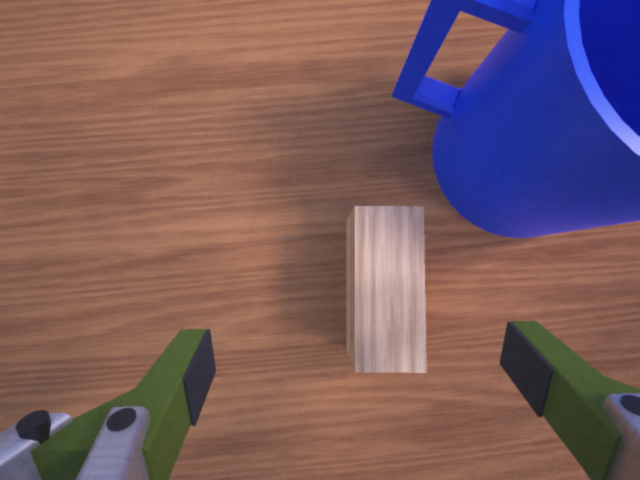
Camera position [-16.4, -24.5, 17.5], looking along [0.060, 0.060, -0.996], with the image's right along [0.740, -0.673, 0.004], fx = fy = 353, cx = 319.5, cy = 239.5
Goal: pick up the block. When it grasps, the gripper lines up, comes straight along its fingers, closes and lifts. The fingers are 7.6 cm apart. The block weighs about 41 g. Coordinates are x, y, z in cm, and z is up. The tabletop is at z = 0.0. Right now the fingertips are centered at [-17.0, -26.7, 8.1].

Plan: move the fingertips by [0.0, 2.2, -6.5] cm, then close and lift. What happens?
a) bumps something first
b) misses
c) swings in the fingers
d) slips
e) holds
a
